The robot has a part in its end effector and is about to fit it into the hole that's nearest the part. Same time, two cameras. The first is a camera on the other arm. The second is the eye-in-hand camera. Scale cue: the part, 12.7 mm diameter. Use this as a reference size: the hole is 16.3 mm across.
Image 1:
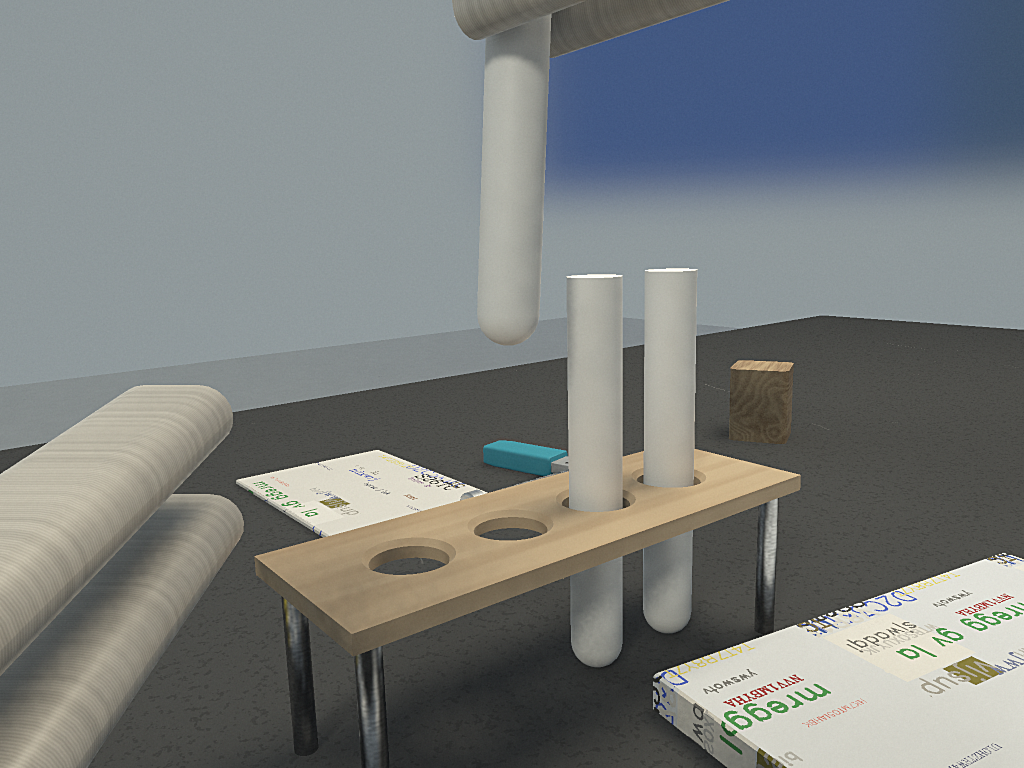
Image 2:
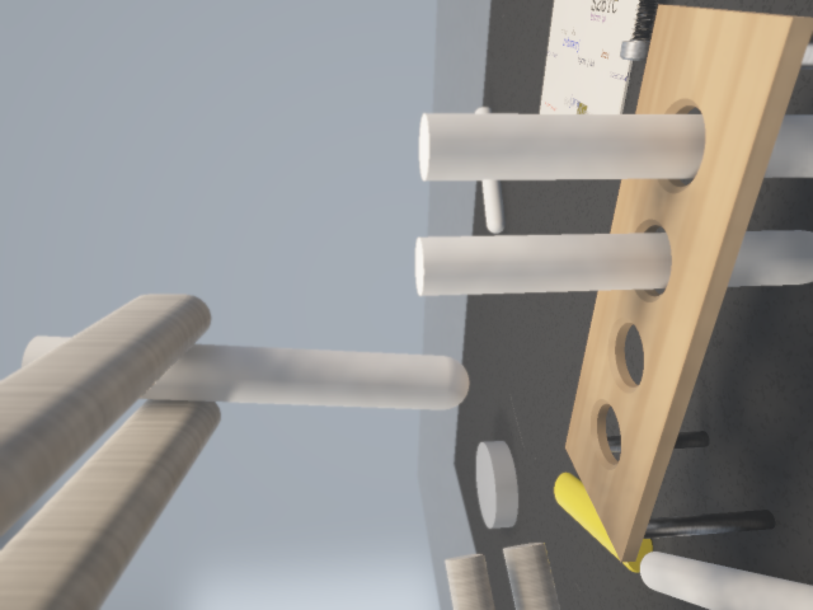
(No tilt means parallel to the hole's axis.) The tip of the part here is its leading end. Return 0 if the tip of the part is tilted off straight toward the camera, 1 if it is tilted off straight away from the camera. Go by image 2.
1
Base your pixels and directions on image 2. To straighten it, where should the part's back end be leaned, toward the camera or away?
It should be leaned away from the camera.
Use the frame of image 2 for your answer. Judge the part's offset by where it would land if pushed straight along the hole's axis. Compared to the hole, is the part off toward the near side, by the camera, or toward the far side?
Toward the near side, 1.9 mm.
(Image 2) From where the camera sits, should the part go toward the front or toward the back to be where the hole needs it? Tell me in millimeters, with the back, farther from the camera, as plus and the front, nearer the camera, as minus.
+1.9 mm
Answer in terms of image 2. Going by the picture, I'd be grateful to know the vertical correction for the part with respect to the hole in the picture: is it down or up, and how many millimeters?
Up, 5.3 mm
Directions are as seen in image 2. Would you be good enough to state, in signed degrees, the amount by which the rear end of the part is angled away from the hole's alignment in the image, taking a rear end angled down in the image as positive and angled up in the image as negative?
-5°
